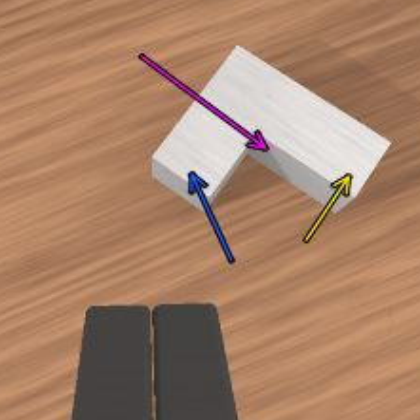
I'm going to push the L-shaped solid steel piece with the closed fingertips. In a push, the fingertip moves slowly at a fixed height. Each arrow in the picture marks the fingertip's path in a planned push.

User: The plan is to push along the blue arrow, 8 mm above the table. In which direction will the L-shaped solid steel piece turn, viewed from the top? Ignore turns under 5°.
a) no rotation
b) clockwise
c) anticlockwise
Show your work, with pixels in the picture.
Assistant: The push goes from [231, 260] to [192, 174].
In the picture, it goes mostly up.
The center of mass is at [260, 137]. Projected to the push's height, it's at [259, 141].
The push's line passes left of the center of mass.
Pushing up, left of the center of mass, turns it clockwise.
Answer: b
